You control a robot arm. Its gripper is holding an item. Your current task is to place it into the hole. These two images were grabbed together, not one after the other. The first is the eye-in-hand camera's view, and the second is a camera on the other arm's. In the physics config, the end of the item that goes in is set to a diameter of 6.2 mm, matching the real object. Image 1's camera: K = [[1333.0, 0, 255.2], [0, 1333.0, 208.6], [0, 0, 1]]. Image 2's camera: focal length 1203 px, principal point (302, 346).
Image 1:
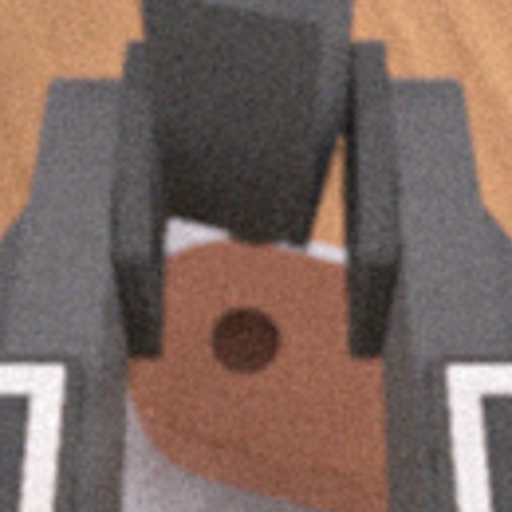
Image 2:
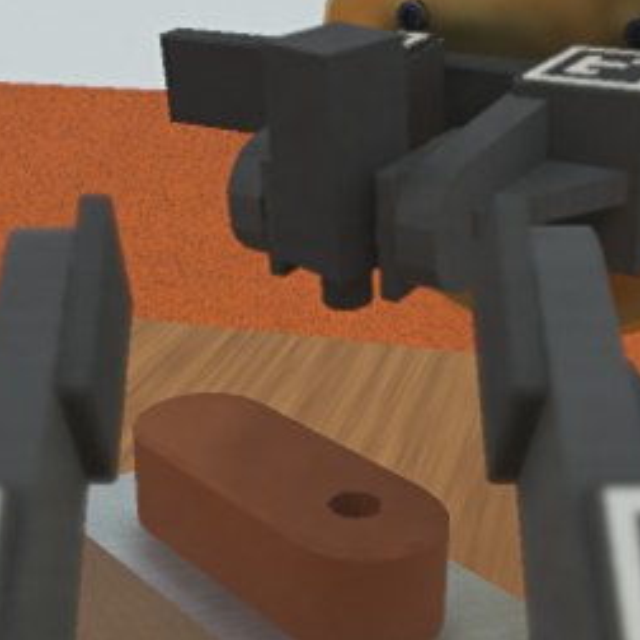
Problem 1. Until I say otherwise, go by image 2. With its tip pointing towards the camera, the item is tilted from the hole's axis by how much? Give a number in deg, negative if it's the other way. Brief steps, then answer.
If it were straight, the item would be seen about 71° from end-on
It's seen about 65° from end-on
Its upper end leans 71 - 65 = 6° towards the camera, so its tip points away from the camera
=> -6

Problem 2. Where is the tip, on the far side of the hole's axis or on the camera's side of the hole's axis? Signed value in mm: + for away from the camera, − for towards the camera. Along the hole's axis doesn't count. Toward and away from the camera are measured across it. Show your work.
Image 2: tip at (348, 300), hole at (355, 504)
Image 1: tip at (254, 213), hole at (245, 340)
Let g be the gap along the axis, d the offset away from image 2's camera, and s the offset to the right in image 2
s ≈ -1.3 mm
In image 2 it looks 23.6 mm out along the axis: 0.88 g + 0.48 d = 23.6
In image 1 it looks 9.8 mm out along the axis: 0.32 g - 0.8 d - 0.5 s = 9.8
Solving: g = 27.1 mm, d = -0.6 mm
=> -0.6

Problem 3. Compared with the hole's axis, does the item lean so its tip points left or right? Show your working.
Tip at (348, 300)
30 mm back along its center line: (332, 42)
If it were straight, that would be at (352, 36)
The difference has a component of 19.6 px left
At about 9.36 px/mm, that's 19.6 / 9.36 = 2.1 mm
Its upper end leans asin(2.1 / 30) = 4° that way, so its tip points right
=> Right
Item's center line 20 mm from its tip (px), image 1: (254, 51)
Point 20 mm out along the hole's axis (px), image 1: (244, 261)
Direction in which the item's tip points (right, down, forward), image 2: [0.07, 0.89, 0.46]
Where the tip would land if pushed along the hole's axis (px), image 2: (345, 506)
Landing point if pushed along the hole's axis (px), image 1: (254, 329)
